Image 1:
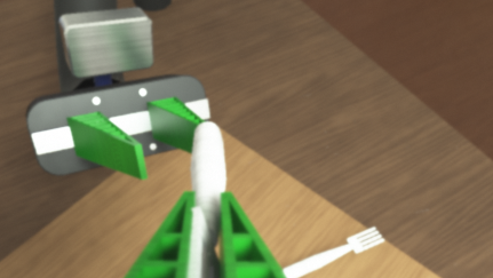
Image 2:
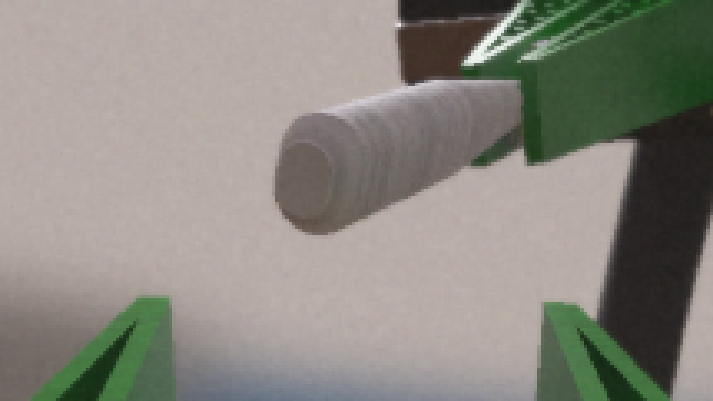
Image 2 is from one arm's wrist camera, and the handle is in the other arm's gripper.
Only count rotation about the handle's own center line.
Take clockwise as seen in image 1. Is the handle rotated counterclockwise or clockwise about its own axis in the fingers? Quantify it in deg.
18.3° counterclockwise
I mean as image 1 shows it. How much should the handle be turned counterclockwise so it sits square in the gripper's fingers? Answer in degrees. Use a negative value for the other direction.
-18.3
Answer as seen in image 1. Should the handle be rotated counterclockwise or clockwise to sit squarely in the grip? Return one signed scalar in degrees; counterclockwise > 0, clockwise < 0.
-18.3
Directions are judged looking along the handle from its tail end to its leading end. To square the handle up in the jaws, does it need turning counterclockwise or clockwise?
Clockwise
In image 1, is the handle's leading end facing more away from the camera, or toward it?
Away
